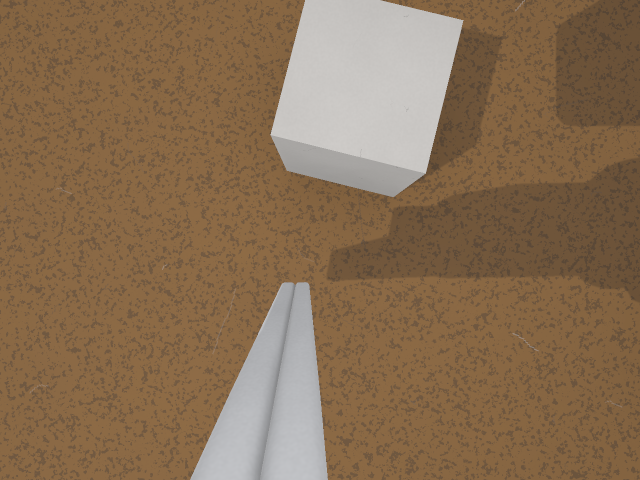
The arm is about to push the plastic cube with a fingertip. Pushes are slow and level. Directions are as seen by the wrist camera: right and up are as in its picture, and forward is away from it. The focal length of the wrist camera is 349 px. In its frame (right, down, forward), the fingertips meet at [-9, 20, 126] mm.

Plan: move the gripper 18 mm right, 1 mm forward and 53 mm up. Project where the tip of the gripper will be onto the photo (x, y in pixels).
[345, 148]

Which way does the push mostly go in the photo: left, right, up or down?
up

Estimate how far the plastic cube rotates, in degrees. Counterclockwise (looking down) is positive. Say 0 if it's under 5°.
0
